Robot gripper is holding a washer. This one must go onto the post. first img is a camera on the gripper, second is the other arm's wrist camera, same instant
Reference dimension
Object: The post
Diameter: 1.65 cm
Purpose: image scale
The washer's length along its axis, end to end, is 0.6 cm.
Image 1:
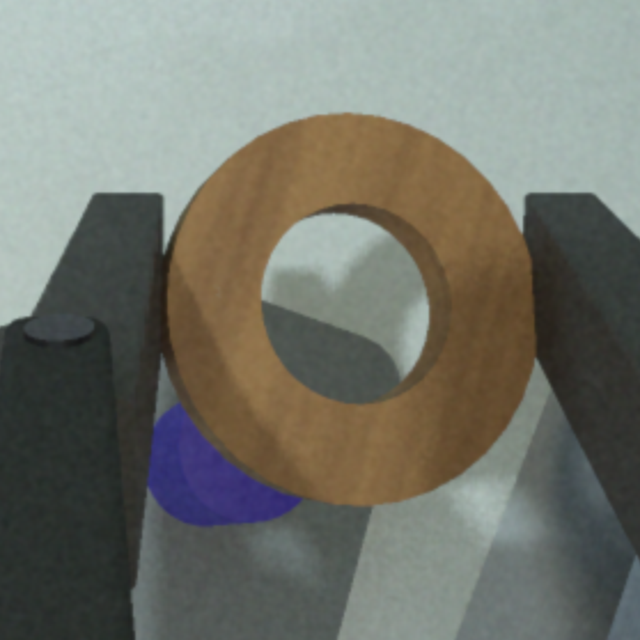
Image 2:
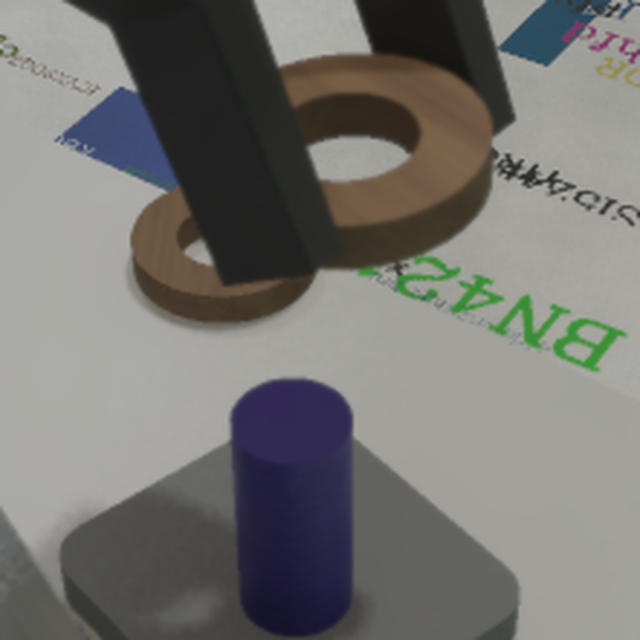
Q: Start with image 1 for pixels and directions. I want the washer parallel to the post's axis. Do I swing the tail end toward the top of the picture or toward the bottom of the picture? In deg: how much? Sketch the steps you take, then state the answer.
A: Leading end at [338, 308]
10 mm back along its center line: [368, 298]
If it were straight, that would be at [365, 291]
The difference has a component of 6.4 px toward the bottom of the picture
At about 12.13 px/mm, that's 6.4 / 12.13 = 0.5 mm
Its tail end leans asin(0.5 / 10) = 3° that way, so its leading end points toward the top of the picture
Answer: Up, 3 degrees
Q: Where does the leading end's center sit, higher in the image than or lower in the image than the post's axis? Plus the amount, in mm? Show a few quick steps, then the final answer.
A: Leading end at [338, 308], post at [251, 445]
Gap along the axis ≈ 43.4 mm
Pushed straight on, it lands at [252, 361]
Its miss has a component of 83.4 px toward the top of the picture
Scale that way ≈ 9.09 px/mm
Offset = 83.4 / 9.09 = 9.2 mm
Answer: Higher, 9.2 mm
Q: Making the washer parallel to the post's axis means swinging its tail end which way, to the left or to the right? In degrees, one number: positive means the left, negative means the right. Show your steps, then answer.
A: Leading end at [338, 308]
10 mm back along its center line: [368, 298]
If it were straight, that would be at [365, 291]
The difference has a component of 3.1 px to the right
At about 11.66 px/mm, that's 3.1 / 11.66 = 0.3 mm
Its tail end leans asin(0.3 / 10) = 2° that way, so its leading end points to the left
Answer: +2
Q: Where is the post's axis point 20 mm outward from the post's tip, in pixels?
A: [286, 433]
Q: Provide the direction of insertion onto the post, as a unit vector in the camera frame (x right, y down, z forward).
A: [-0.16, 0.35, 0.92]
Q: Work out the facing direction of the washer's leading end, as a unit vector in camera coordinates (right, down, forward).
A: [-0.19, 0.30, 0.94]
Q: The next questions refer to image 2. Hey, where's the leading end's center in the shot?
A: [349, 180]
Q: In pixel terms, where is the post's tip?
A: [291, 419]
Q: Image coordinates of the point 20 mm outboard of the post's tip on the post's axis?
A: [288, 305]
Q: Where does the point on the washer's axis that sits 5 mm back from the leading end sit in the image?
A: [347, 145]
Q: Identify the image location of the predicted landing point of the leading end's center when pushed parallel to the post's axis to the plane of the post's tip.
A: [349, 446]
